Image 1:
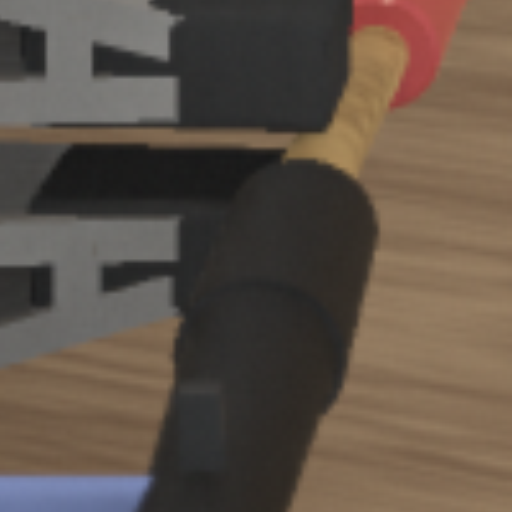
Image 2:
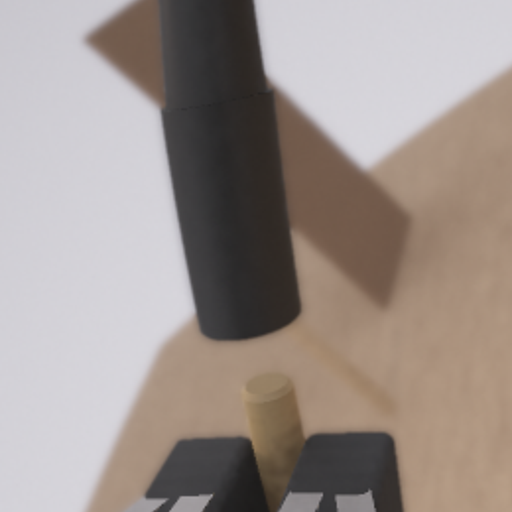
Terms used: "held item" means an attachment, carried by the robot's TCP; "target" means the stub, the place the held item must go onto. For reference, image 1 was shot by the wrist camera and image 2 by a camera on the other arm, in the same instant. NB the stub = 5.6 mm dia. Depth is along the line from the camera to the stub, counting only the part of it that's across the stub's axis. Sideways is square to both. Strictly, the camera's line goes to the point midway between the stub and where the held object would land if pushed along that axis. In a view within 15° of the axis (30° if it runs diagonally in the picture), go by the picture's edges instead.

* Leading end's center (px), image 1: (302, 228)
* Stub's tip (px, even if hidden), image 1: (302, 204)
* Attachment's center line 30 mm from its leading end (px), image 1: (240, 420)
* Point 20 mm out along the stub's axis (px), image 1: (248, 315)
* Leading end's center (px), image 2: (251, 320)
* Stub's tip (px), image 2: (266, 382)
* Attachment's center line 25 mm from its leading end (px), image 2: (212, 65)
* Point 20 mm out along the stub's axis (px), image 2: (230, 191)
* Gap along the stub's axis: 6 mm
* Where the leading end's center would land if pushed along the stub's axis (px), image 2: (262, 377)
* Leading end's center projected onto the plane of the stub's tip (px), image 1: (317, 196)
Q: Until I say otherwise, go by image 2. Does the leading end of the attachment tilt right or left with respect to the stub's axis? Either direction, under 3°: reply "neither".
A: neither
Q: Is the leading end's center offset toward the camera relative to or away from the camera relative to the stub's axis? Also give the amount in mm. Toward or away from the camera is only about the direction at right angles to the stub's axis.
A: Away, 1 mm
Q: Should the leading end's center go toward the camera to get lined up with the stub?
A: Yes
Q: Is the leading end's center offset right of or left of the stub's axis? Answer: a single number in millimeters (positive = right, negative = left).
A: 0
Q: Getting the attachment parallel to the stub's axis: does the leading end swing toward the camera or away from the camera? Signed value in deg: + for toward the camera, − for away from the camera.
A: -3
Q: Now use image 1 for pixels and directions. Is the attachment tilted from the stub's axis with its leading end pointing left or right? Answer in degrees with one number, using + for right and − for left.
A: -3
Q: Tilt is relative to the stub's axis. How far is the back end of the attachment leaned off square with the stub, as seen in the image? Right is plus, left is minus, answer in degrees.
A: 3°
